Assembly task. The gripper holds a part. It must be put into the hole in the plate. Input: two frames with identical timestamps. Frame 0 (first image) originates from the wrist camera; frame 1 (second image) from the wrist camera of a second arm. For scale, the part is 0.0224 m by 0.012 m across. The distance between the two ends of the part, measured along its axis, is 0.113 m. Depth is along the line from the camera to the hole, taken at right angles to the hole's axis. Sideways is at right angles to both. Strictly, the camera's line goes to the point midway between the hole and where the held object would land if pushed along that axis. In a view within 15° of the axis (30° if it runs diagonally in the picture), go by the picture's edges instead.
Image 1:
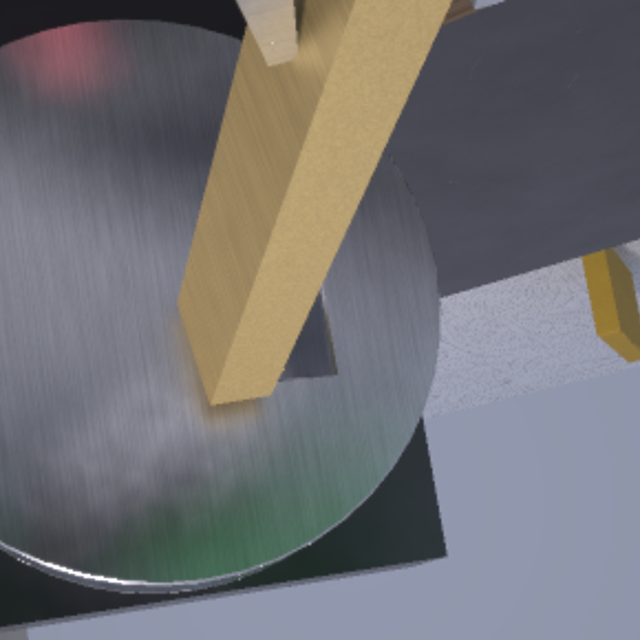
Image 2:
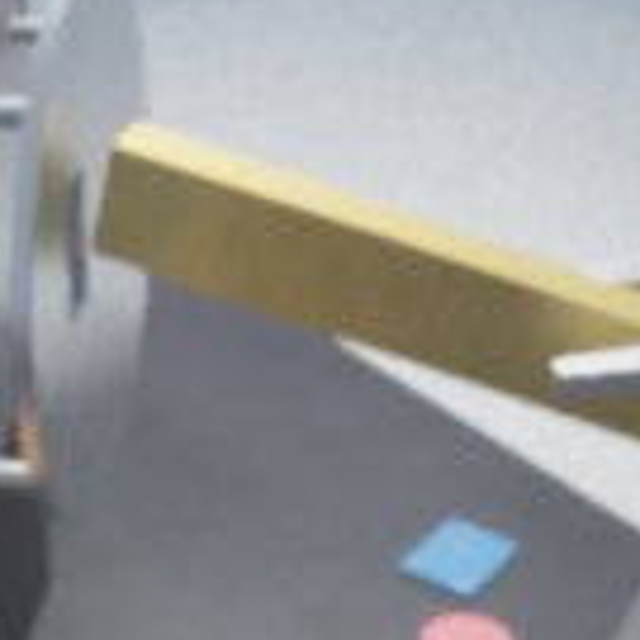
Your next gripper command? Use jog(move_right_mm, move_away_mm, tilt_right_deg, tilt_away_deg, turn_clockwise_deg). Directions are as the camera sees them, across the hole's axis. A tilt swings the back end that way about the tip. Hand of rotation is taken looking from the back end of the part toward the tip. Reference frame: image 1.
jog(8.6, 13.3, 1, -16, 6)

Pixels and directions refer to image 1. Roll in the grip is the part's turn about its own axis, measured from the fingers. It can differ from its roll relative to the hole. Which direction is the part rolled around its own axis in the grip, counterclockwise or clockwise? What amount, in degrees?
4° counterclockwise
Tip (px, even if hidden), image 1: (222, 351)
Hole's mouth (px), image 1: (287, 314)
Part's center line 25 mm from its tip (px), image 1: (249, 273)
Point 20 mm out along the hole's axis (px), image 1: (305, 278)
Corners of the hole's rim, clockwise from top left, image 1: (239, 255), (314, 249), (335, 373), (260, 381)
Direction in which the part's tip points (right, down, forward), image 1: [-0.29, 0.39, 0.87]
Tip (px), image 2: (110, 186)
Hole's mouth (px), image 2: (77, 248)
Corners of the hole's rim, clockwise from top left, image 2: (84, 166), (88, 298), (70, 333), (65, 192)
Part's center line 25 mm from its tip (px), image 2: (239, 229)
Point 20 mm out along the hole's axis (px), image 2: (190, 254)
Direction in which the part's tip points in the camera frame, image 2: [-0.93, -0.32, 0.16]
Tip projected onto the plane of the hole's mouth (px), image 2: (92, 185)
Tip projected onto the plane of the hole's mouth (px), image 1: (221, 355)
